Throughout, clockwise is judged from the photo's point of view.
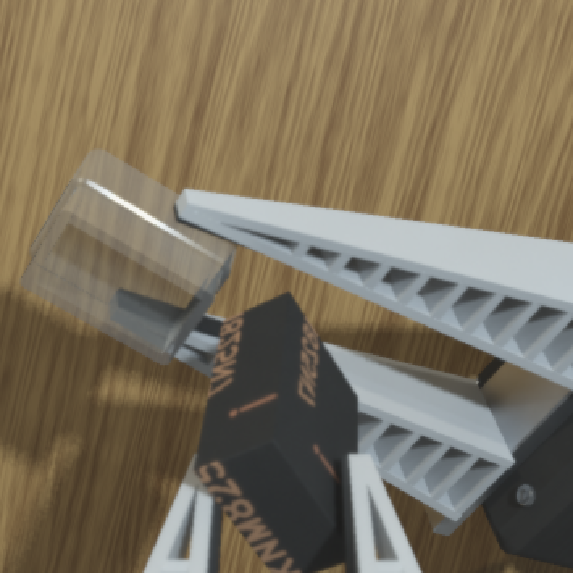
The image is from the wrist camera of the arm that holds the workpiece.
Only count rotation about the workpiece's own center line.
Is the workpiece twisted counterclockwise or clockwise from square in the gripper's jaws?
Counterclockwise

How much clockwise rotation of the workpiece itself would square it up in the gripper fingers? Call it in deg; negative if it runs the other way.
30
